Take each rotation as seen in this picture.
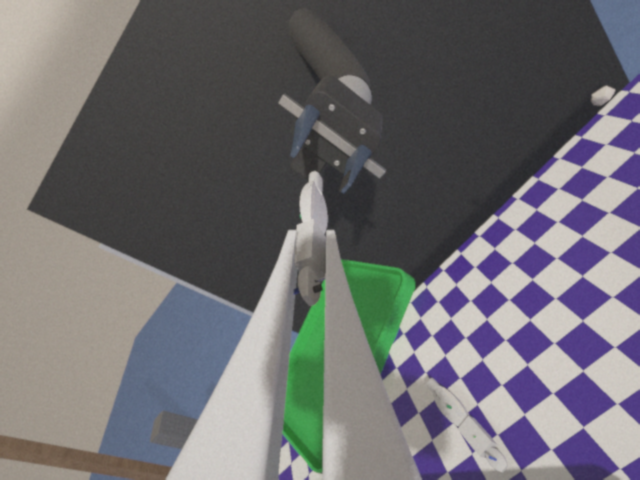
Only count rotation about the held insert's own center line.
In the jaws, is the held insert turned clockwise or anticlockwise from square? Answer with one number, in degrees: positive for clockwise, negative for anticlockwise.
-26
